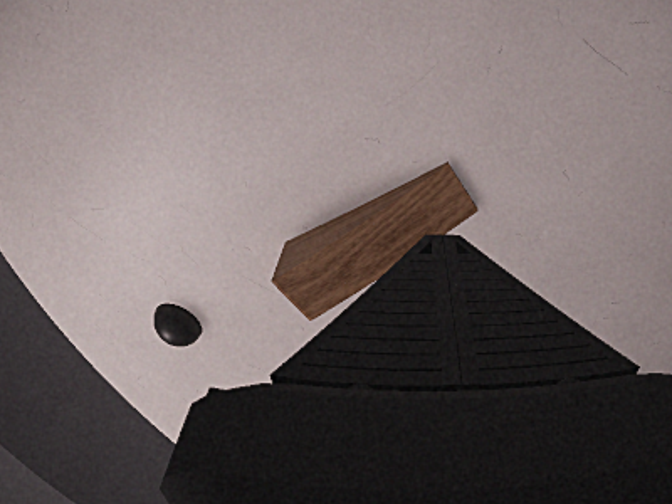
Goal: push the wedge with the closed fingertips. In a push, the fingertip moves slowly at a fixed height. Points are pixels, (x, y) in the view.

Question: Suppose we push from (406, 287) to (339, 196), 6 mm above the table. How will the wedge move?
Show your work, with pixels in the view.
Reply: In the view, it goes mostly up.
The center of mass is at (353, 250). Projected to the push's height, it's at (354, 244).
The push's line passes right of the center of mass.
Pushing up, right of the center of mass, turns it counterclockwise.
Answer: It slides, and turns counterclockwise by about 50° (seen from above).
